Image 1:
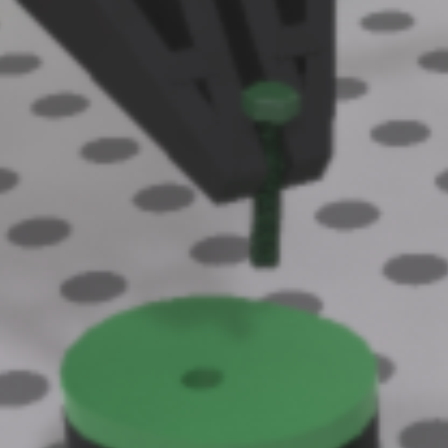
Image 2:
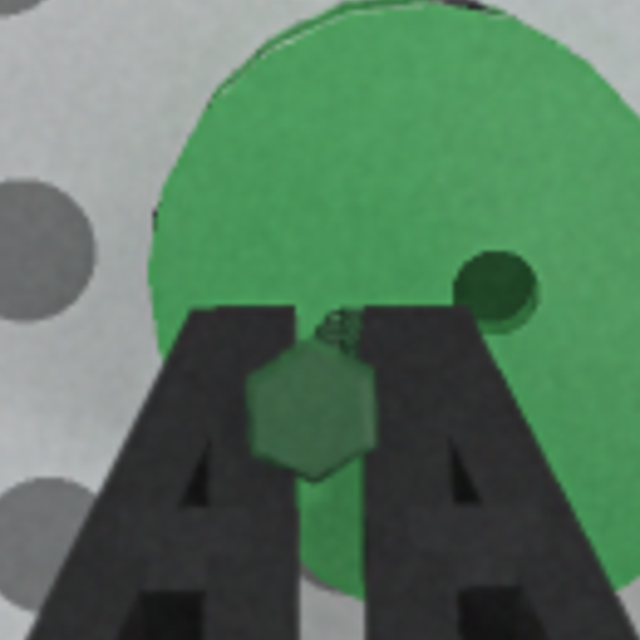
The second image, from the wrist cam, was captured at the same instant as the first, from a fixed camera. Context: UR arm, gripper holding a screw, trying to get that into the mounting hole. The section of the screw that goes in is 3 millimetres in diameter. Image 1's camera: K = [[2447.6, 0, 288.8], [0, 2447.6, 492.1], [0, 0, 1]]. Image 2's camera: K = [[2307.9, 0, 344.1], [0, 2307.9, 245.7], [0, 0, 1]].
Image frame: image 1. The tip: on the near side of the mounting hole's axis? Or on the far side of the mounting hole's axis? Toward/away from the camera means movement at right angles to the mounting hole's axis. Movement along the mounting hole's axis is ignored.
Far side
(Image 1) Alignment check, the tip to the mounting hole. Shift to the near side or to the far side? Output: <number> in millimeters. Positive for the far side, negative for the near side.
-2.7
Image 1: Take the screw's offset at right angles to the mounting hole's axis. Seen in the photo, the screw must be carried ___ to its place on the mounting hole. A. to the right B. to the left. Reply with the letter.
B
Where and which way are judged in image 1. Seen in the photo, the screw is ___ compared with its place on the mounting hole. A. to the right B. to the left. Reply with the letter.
A
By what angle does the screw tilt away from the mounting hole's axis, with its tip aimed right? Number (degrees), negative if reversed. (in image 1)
-5.7
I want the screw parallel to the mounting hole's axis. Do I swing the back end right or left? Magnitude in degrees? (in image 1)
5.7 degrees left
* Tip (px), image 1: (264, 263)
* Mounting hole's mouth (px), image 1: (202, 378)
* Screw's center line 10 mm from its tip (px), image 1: (268, 169)
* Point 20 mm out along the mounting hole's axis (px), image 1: (186, 195)
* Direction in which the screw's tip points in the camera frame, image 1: [-0.04, 0.84, 0.54]
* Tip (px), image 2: (349, 338)
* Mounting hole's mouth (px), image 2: (496, 292)
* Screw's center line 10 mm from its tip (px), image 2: (328, 378)
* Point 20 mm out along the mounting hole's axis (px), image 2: (531, 378)
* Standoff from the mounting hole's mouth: 10.7 mm
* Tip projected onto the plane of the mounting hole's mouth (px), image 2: (346, 296)
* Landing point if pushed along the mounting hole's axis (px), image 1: (271, 359)
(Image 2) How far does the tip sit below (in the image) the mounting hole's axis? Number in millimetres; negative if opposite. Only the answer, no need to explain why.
0.2
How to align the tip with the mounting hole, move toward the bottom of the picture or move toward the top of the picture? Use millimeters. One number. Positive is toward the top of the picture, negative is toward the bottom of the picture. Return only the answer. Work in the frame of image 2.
0.2
